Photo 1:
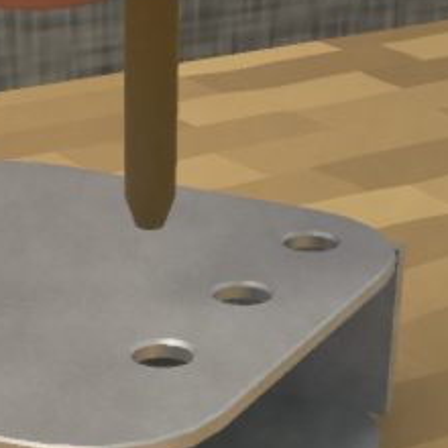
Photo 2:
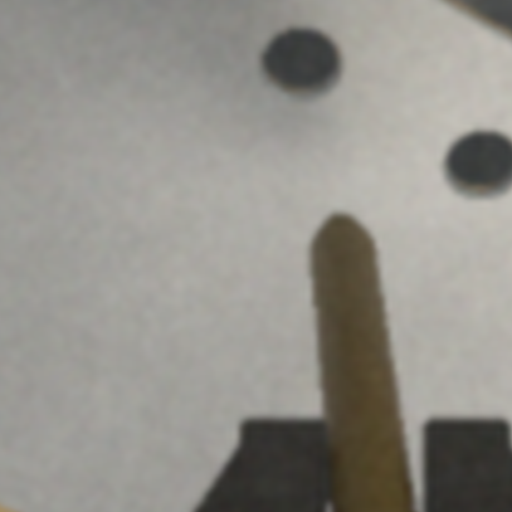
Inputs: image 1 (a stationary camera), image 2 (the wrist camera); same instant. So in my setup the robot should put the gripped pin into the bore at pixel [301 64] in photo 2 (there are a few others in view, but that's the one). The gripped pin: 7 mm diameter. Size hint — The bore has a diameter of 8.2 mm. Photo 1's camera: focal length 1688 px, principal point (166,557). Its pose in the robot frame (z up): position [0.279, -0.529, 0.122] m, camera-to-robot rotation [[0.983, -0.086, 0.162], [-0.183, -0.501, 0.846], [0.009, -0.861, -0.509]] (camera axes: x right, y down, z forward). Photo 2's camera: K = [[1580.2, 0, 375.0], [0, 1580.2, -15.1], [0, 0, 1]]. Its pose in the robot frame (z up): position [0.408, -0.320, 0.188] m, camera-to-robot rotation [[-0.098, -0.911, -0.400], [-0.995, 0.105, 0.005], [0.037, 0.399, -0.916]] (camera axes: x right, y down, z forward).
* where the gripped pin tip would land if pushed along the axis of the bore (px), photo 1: (149,305)
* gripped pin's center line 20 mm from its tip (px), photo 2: (353,341)

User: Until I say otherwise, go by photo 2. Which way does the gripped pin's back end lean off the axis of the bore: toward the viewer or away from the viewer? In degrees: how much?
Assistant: 0.2° toward
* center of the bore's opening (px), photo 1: (242,292)
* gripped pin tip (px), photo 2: (339,228)
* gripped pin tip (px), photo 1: (149,224)
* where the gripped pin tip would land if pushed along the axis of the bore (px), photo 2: (338,171)

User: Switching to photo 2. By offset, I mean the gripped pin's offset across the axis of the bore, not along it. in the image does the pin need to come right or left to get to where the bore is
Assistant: left

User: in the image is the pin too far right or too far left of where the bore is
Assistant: too far right
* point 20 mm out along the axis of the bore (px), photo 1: (246,153)

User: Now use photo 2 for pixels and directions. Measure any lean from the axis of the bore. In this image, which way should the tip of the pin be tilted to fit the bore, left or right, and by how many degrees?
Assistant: Right, 2.8 degrees

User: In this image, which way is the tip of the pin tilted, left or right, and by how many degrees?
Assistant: Left, 2.8 degrees

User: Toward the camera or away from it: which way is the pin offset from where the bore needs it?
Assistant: Away

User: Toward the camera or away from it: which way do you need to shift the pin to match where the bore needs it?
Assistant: Toward
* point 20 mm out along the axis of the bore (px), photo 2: (299,156)
